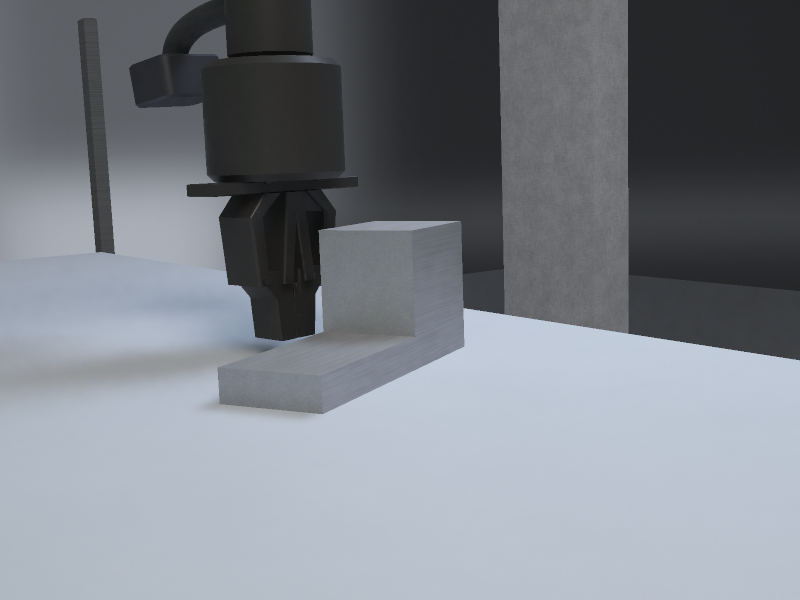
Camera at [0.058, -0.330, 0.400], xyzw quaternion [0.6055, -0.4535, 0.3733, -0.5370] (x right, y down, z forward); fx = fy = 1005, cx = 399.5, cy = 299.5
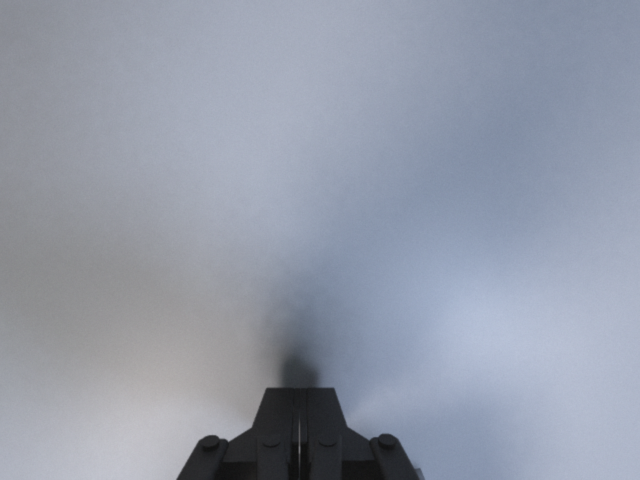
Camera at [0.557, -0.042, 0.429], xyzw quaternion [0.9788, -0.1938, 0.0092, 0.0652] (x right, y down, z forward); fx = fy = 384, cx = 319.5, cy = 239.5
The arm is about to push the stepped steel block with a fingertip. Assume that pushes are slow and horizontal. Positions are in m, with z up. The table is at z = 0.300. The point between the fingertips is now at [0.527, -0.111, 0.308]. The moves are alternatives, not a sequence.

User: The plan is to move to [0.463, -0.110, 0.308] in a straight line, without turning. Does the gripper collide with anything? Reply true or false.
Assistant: false

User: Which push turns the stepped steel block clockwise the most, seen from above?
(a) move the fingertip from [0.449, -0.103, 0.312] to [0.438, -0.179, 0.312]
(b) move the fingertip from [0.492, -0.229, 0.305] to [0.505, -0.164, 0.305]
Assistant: (b)

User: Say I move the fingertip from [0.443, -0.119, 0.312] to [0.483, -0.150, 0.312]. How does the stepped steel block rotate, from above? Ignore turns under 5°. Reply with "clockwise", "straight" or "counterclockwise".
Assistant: counterclockwise

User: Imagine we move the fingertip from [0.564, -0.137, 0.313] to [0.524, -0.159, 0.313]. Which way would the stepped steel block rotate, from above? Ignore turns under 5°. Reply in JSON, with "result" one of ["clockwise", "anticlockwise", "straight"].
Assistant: {"result": "clockwise"}

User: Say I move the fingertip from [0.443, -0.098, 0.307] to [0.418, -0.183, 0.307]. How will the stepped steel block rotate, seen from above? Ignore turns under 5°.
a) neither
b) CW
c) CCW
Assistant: c

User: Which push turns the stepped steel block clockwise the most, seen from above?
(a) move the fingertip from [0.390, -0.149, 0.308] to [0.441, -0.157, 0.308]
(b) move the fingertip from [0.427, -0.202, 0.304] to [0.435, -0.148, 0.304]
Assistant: (b)
